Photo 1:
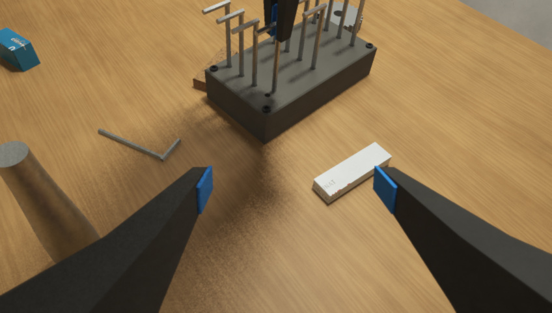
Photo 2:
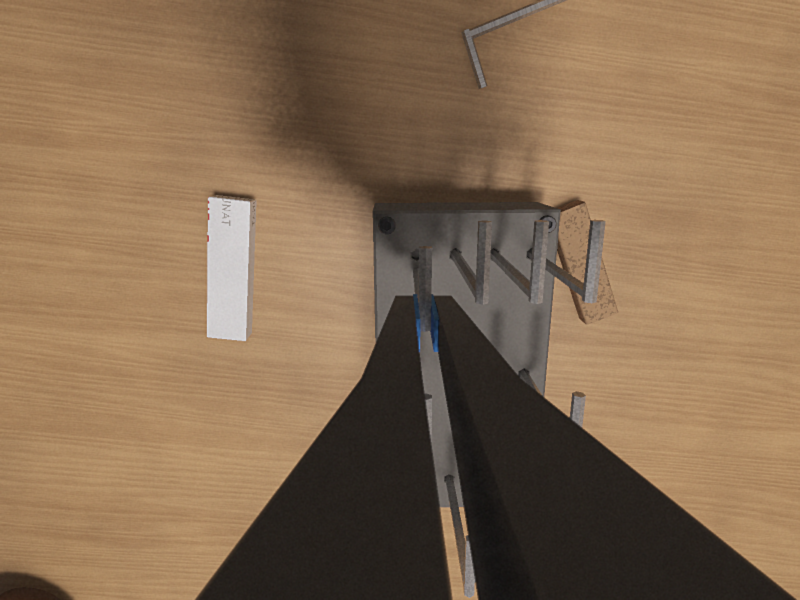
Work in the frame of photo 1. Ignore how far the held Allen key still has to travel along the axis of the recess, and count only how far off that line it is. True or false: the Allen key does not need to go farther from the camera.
True

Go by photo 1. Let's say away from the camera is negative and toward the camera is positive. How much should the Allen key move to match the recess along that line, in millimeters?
+5.1 mm

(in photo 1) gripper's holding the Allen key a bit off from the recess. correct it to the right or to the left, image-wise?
to the left

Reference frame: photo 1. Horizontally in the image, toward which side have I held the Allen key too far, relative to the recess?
The right.
